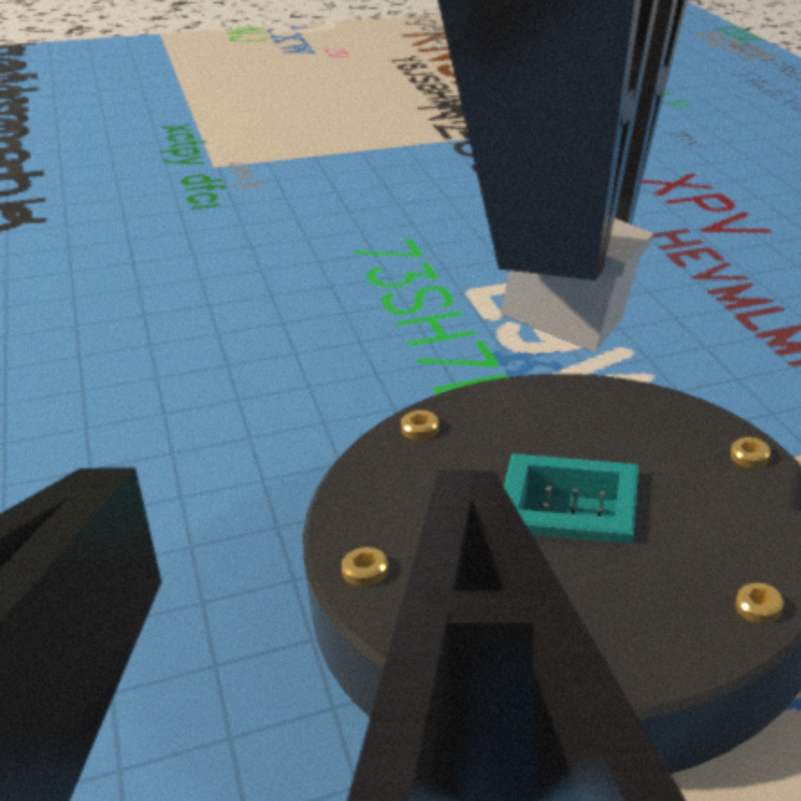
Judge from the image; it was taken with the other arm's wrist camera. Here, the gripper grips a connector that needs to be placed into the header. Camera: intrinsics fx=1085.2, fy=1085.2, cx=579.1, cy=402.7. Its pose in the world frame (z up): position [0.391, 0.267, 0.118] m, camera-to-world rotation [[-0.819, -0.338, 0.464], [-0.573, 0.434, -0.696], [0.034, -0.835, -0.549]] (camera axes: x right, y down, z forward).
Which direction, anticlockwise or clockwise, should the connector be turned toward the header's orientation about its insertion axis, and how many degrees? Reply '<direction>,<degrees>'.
anticlockwise,15.8
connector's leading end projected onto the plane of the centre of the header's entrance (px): [556, 489]

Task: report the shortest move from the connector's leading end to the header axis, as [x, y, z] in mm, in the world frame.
[-1.7, -1.1, 0.0]
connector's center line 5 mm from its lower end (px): [569, 287]

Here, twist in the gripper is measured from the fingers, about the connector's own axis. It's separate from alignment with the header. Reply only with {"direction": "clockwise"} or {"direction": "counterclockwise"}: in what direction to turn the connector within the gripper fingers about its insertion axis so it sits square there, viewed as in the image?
{"direction": "counterclockwise"}

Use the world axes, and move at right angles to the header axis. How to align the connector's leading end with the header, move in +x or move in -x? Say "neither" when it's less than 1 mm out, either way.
-x

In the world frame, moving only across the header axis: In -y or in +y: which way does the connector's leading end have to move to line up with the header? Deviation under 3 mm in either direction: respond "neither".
neither

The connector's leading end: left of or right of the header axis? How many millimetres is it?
2.0 mm left
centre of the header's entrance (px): [570, 490]
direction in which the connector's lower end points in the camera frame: [-0.23, 0.80, 0.55]

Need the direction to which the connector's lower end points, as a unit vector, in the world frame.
[0.17, 0.09, -0.98]
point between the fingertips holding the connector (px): [567, 251]

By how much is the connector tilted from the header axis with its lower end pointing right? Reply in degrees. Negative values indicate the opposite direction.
-11.1

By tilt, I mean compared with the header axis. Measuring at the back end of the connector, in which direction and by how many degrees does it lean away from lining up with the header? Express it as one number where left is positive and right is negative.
-11.1°
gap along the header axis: 30.0 mm
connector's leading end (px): [561, 318]
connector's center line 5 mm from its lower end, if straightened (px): [562, 286]
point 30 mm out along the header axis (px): [576, 319]
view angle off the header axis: 52.1°
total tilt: 11.1°
